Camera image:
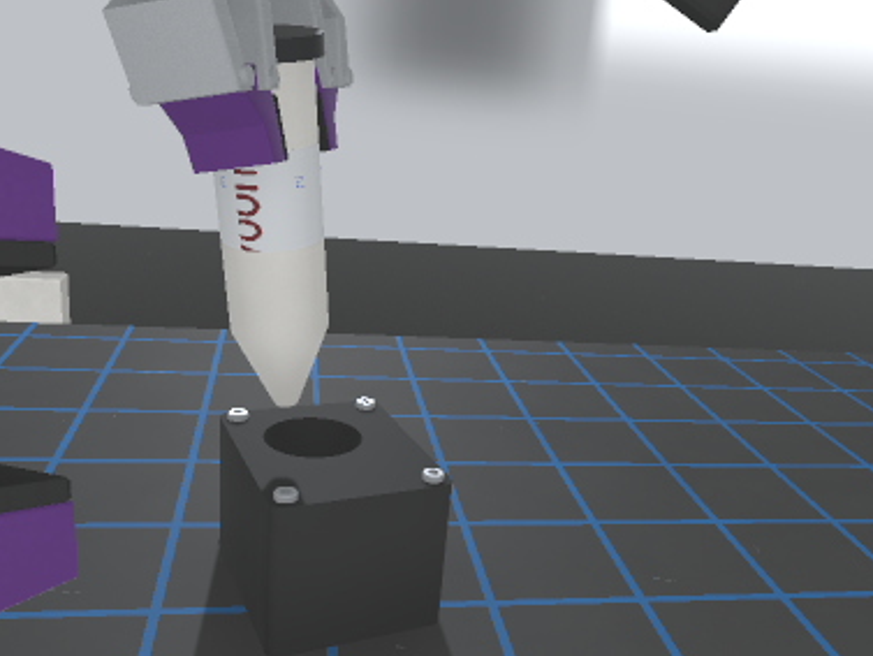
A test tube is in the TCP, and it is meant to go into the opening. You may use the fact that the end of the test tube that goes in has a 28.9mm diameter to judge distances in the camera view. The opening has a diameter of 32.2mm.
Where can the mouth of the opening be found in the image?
(313, 436)

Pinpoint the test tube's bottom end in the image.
(286, 401)

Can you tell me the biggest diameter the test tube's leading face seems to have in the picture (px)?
23

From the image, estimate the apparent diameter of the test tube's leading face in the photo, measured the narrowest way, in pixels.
11

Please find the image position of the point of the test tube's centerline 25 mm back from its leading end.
(280, 328)

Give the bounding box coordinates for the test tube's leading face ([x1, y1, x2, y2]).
[274, 395, 298, 406]

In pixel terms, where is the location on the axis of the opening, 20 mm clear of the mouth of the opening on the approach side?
(315, 379)

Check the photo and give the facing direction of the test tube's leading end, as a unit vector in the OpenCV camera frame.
[-0.02, 0.90, 0.45]

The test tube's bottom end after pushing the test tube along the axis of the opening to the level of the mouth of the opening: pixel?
(285, 446)

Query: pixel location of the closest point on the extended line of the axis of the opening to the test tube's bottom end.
(315, 392)

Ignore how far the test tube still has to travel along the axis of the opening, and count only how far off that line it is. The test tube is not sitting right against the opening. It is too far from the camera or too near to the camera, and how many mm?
Too near to the camera, by 8.0 mm.

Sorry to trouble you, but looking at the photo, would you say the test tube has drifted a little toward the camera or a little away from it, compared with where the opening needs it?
toward

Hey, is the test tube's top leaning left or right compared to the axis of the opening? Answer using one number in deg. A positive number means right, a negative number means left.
-5.5

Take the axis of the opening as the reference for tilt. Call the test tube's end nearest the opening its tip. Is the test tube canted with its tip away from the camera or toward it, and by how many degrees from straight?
Tip away from the camera, 6.8°

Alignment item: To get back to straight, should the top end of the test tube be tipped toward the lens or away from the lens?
The top end should be tipped 6.8° away from the lens.

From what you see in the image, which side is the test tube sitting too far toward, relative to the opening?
The left

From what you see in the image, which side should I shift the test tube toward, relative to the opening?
The right
